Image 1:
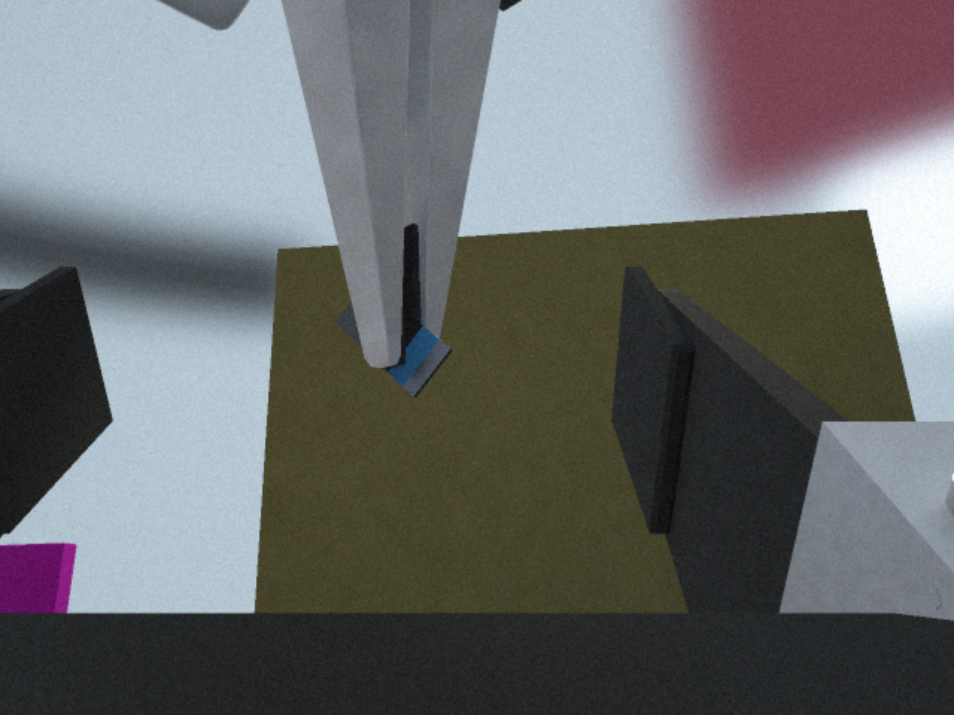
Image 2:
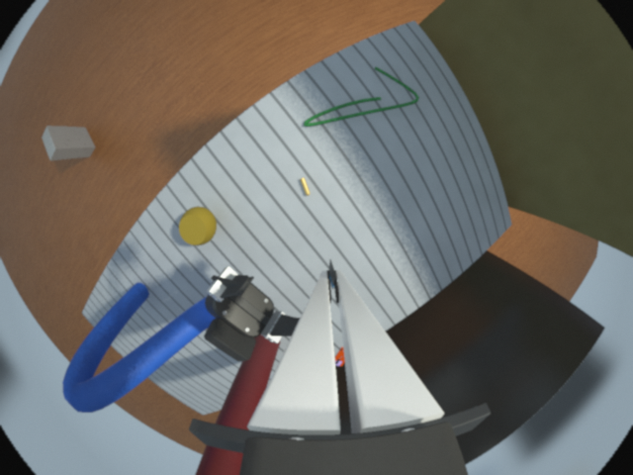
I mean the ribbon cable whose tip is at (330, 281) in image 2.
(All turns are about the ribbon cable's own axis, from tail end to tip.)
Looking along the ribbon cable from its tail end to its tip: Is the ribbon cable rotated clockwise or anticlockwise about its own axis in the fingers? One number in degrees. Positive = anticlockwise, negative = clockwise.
16
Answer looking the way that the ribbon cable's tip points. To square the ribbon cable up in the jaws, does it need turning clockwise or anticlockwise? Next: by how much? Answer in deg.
16 deg clockwise
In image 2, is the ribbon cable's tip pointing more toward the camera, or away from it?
away
